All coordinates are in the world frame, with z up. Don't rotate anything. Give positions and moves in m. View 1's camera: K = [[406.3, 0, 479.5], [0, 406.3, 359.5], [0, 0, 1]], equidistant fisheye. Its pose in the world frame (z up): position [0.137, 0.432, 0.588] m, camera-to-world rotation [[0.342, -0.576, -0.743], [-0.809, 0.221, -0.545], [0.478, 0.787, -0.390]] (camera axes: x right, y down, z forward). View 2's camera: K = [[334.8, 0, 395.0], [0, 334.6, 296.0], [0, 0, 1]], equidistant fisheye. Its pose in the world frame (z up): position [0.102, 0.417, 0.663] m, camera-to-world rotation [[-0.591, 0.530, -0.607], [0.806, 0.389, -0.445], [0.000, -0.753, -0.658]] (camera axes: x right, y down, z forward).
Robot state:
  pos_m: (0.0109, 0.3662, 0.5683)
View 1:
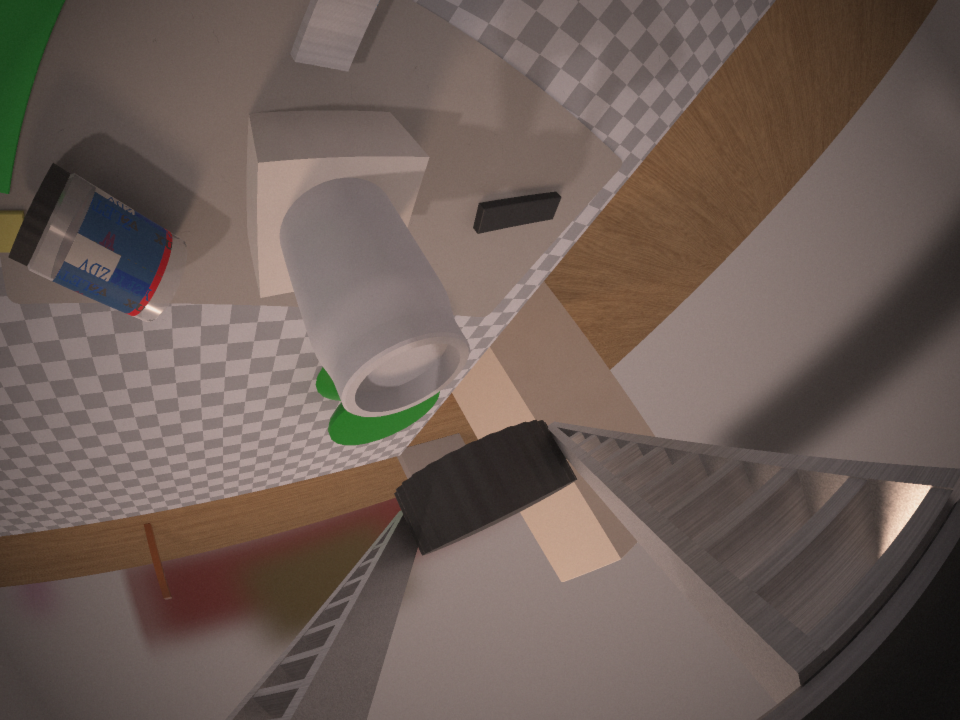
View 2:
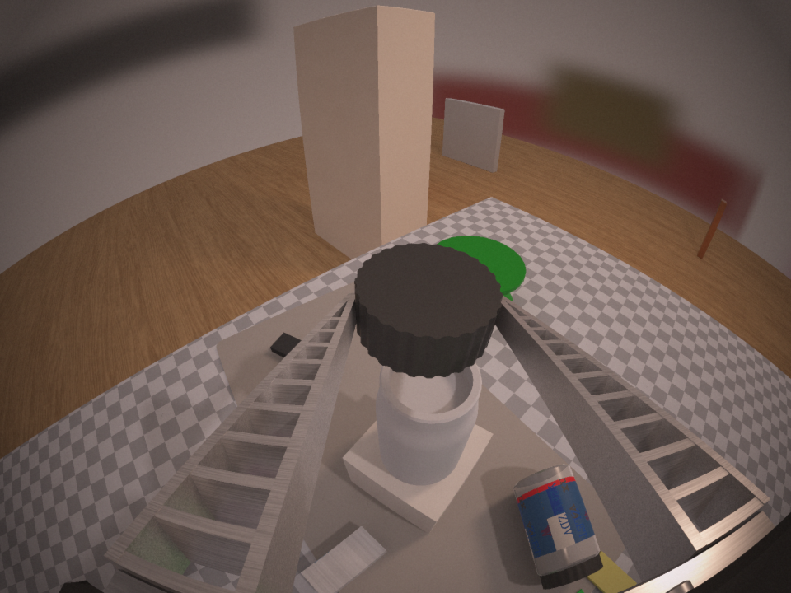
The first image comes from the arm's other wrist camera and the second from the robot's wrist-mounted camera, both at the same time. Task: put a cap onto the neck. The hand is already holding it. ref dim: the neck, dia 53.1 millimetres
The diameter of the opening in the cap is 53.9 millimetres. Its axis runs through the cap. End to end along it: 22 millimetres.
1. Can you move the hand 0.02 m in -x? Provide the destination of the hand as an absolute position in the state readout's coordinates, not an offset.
(-0.0091, 0.3662, 0.5683)
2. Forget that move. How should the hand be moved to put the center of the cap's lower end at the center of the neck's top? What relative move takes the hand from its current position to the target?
(-0.0030, 0.0055, -0.0385)
